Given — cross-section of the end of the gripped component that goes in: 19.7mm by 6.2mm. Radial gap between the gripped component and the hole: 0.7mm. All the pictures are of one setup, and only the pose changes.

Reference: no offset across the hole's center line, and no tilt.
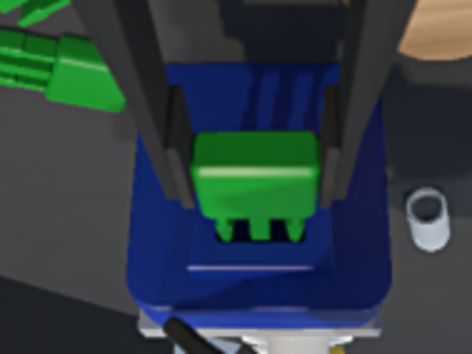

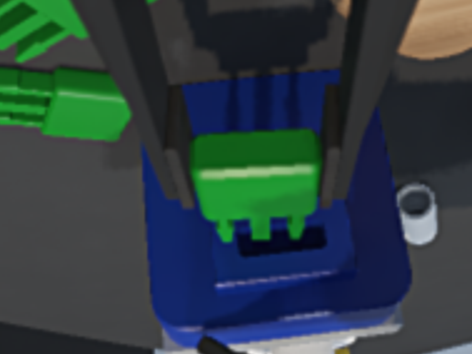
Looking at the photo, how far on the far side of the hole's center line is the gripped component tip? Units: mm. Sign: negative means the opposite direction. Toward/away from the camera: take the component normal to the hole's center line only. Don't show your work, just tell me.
1.3

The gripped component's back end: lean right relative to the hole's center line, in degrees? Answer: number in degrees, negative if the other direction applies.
-1

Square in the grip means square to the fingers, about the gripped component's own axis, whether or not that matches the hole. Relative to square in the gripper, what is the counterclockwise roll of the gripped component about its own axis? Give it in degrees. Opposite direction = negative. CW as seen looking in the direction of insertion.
3

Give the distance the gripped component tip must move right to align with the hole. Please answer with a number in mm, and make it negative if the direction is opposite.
5.0

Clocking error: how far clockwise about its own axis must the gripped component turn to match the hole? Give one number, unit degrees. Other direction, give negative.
-4

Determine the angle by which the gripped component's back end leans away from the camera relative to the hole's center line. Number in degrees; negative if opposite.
-1
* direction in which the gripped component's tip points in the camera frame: [0.00, 0.33, 0.94]

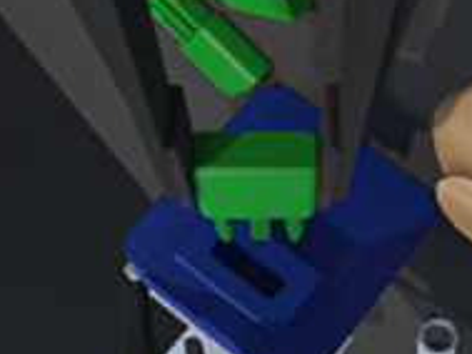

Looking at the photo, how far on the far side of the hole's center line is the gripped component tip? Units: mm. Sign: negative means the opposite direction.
4.4

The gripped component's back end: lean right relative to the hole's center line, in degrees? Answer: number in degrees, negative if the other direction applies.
-2

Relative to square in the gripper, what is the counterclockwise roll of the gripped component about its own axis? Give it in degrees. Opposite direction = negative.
0

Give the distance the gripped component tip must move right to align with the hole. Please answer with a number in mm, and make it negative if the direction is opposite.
-2.8

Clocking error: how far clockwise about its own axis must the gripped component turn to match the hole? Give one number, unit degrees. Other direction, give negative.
38

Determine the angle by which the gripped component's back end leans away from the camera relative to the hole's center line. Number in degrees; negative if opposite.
2
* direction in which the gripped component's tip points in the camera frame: [0.00, 0.33, 0.94]

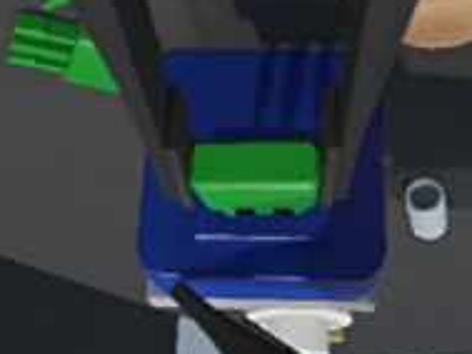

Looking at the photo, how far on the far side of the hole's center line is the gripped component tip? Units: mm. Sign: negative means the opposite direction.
-4.1

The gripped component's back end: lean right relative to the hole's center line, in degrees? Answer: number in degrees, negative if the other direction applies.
-2

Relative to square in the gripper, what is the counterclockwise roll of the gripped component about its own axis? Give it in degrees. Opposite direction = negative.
0

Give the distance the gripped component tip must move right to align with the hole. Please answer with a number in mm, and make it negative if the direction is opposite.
-0.2

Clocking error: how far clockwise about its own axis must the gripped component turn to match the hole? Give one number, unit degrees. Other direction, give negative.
1

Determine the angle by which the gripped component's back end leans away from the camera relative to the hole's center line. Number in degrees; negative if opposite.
-12
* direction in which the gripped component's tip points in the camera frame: [0.03, 0.12, 0.99]

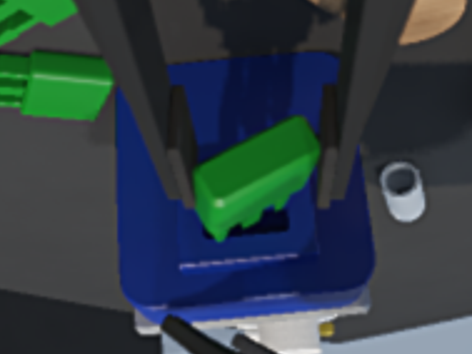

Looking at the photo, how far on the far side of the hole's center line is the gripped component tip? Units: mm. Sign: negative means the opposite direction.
0.1

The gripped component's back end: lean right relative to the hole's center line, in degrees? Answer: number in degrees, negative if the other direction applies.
6

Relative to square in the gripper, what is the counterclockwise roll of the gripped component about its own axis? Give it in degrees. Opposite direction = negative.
31

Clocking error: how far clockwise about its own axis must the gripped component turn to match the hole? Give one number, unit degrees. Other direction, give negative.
25

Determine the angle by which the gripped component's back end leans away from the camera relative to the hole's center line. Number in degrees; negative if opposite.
-6
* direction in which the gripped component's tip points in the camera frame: [-0.12, 0.22, 0.97]

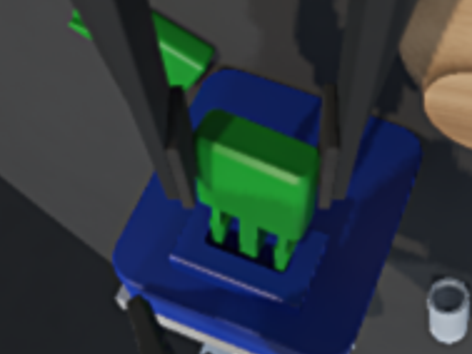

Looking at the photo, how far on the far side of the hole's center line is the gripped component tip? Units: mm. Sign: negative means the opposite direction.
-1.6

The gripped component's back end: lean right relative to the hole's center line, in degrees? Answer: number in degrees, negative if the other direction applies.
2

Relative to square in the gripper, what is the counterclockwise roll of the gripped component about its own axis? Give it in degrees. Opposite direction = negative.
-25

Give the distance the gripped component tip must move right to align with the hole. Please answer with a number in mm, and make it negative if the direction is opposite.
-1.1

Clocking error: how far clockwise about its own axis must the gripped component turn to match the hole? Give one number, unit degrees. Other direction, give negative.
-3

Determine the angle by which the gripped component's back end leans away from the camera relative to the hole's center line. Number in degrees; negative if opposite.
5
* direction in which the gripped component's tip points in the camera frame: [-0.04, 0.47, 0.88]

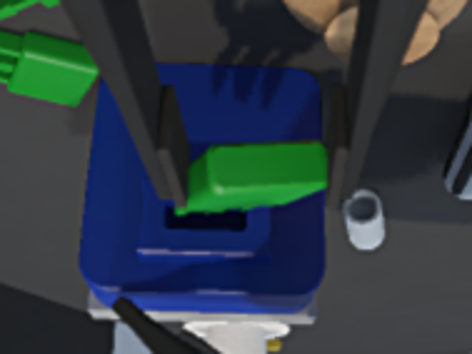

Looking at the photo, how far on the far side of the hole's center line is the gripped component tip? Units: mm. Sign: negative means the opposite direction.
-1.2

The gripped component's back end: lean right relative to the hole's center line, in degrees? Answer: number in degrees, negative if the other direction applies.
16

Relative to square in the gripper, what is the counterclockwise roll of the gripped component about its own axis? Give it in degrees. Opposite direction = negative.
7

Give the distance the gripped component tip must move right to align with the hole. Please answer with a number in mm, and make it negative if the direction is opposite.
-1.5

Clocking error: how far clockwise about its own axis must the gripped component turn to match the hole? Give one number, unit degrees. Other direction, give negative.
10

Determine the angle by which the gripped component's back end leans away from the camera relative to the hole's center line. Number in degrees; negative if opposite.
-14
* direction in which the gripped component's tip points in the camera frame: [-0.36, 0.11, 0.93]

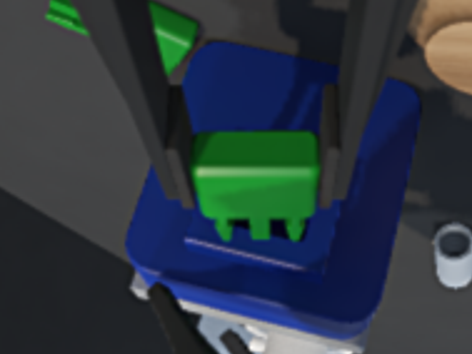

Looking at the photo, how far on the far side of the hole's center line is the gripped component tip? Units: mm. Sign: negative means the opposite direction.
-2.4

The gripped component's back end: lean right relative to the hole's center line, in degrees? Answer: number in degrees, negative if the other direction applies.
0

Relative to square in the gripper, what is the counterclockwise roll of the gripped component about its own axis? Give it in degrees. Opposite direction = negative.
0

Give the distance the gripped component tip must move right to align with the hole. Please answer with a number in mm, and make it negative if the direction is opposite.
0.9

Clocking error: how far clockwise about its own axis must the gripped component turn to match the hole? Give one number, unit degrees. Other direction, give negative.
15

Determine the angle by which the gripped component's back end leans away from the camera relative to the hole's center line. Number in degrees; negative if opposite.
0
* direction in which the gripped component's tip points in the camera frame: [0.00, 0.33, 0.94]
